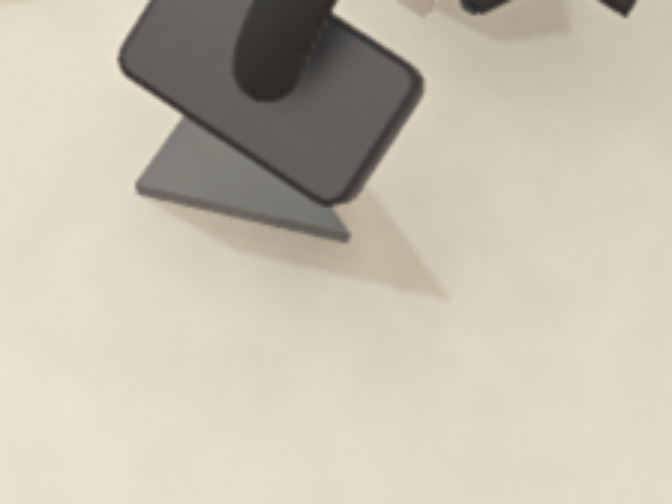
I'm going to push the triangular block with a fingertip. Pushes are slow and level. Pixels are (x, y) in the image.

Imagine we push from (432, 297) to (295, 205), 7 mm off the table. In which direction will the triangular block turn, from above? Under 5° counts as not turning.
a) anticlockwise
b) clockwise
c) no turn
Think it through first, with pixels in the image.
In the image, it goes mostly left.
The center of mass is at (236, 163).
The push's line passes through the center of mass.
Pushing left, through the center of mass, slides it with almost no turn.
Answer: c
